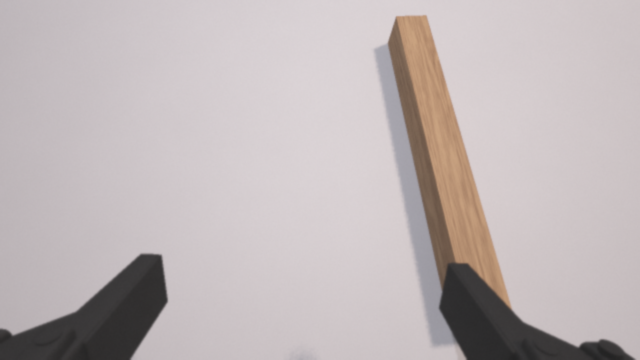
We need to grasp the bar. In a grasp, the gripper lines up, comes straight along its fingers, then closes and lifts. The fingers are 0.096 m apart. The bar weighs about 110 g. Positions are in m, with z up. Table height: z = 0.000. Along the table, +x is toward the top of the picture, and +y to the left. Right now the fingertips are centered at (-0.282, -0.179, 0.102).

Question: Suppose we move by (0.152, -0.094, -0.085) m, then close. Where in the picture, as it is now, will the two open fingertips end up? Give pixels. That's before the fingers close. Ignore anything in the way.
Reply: (367, 85) and (487, 90)

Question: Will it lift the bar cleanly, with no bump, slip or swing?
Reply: Yes.

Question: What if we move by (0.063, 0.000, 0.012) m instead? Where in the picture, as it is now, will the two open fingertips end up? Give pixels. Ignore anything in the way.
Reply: (183, 103) and (431, 114)

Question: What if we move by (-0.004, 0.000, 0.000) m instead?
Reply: (162, 291) and (445, 299)
